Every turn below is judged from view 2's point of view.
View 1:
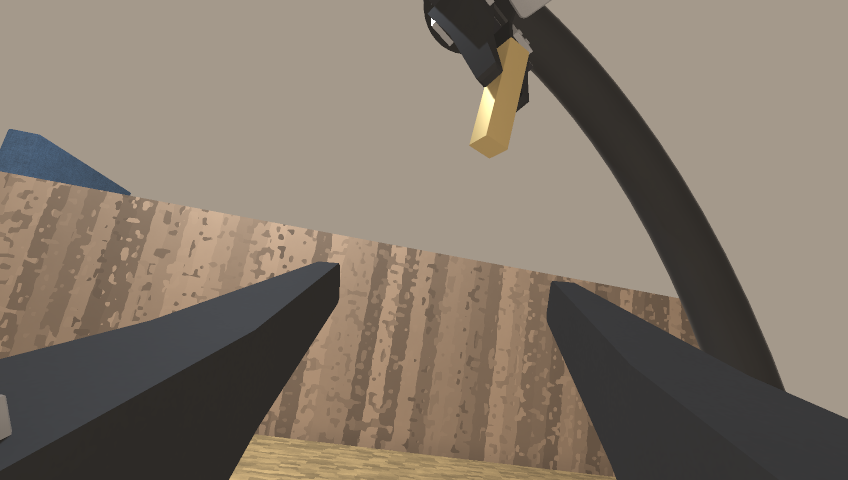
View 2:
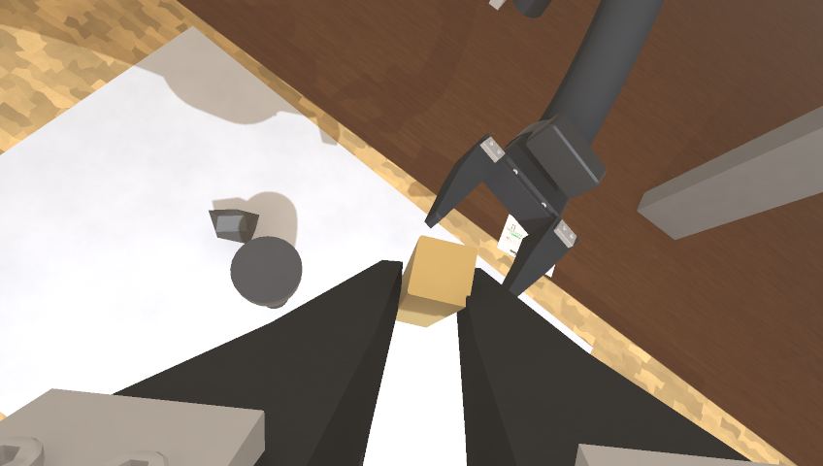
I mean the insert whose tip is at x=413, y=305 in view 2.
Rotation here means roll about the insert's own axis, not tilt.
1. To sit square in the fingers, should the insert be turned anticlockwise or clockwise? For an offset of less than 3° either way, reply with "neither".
anticlockwise
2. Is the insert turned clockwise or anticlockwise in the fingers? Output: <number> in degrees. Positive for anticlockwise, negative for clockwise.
-6.8
